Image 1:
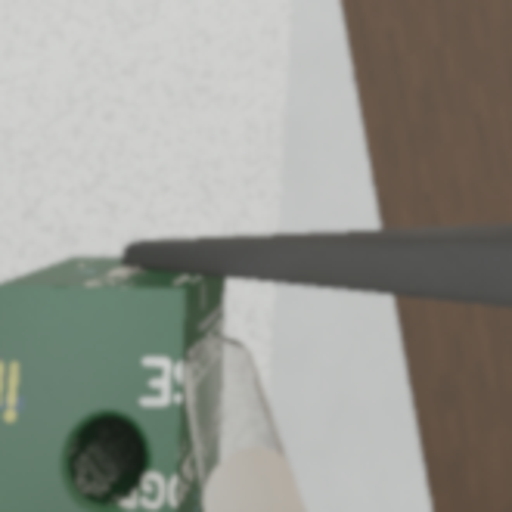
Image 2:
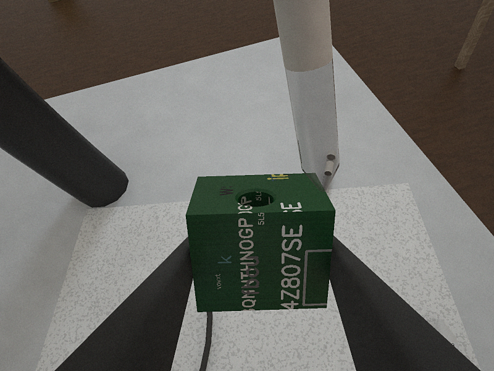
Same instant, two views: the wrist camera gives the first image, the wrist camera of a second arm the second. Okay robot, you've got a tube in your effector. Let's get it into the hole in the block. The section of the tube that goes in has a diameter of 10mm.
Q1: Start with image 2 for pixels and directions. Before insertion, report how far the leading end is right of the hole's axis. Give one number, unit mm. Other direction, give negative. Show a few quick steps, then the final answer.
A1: Leading end at [323, 188], hole at [255, 197]
Gap along the axis ≈ 10.7 mm
Pushed straight in, it lands at [320, 221]
Its miss has a component of 65.1 px right
Scale that way ≈ 3.14 px/mm
Offset = 65.1 / 3.14 = 20.7 mm
Final answer: 20.7

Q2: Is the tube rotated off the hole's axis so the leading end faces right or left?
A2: Right

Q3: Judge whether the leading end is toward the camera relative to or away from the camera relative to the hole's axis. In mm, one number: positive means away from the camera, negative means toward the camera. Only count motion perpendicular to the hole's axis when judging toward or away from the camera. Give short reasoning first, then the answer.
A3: Image 2: leading end at [323, 188], hole at [255, 197]
Image 1: leading end at [213, 345], hole at [105, 461]
Let g be the gap along the axis, d the offset away from image 2's camera, and s the offset to the right in image 2
s ≈ 20.7 mm
In image 2 it looks 2.0 mm out along the axis: 0.9 g + 0.44 d - 0.04 s = 2.0
In image 1 it looks 0.6 mm across the axis (right is positive): -0.82 d - 0.57 s = 0.6
Solving: g = 10.5 mm, d = -15.1 mm
Final answer: -15.1

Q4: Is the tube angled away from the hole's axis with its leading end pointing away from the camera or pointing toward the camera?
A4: Away

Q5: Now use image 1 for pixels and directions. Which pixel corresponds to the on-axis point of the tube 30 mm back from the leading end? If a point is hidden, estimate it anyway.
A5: [241, 458]

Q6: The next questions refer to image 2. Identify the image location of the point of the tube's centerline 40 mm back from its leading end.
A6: [306, 47]

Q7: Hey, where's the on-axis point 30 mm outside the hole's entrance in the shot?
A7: [253, 109]

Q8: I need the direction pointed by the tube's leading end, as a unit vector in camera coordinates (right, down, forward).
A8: [0.23, 0.73, 0.64]

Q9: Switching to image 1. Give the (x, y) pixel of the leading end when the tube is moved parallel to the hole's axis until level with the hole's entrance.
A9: [225, 331]

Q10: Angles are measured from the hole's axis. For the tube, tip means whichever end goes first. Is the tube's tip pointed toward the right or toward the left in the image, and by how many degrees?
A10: Toward the left, 17°

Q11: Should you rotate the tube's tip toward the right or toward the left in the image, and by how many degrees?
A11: Toward the right, 17°

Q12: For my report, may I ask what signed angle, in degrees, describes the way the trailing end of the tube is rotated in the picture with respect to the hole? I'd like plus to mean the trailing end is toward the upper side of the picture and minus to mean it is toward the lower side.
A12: -12°
